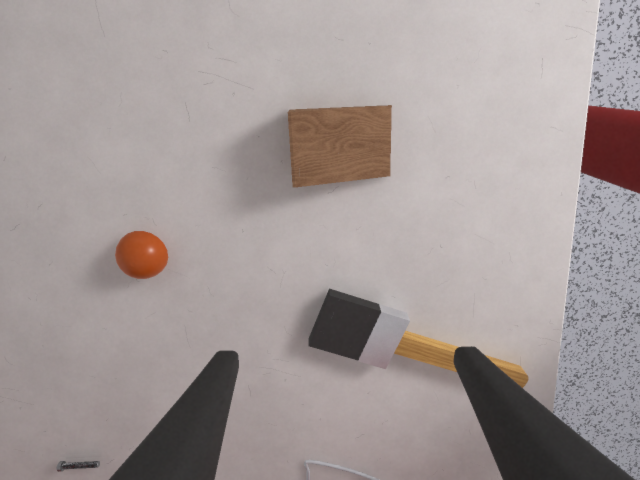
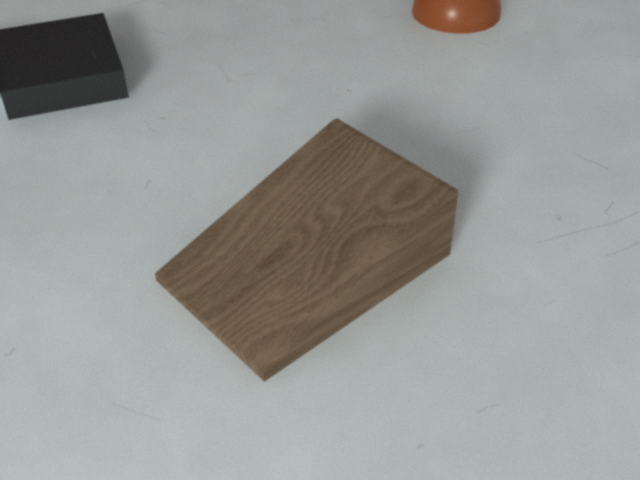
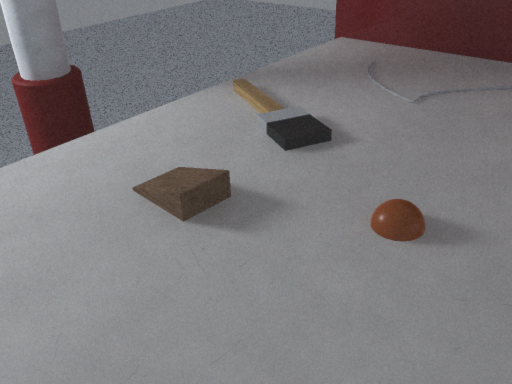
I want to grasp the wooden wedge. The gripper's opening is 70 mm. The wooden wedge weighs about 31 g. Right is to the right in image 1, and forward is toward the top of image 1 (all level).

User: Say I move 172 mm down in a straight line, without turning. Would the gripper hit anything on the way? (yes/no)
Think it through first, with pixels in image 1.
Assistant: Path of the gripper's tip: (346, 358) to (328, 205)
Height above the table: 197 mm to 25 mm
Nothing is in the way.
Answer: no
